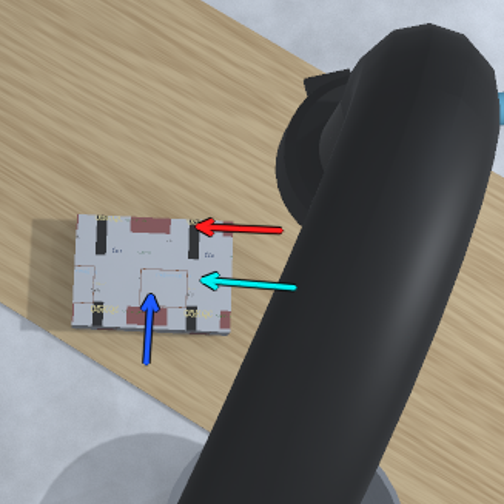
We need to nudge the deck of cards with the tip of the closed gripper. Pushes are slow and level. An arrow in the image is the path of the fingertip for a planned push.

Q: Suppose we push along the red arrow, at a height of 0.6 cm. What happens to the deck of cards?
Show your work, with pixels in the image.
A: The push goes from (280, 230) to (198, 226).
In the image, it goes mostly left.
The center of mass is at (152, 275).
The push's line passes above the center of mass.
Pushing left, above the center of mass, turns it counterclockwise.
Answer: It slides, and turns counterclockwise by about 15° (seen from above).
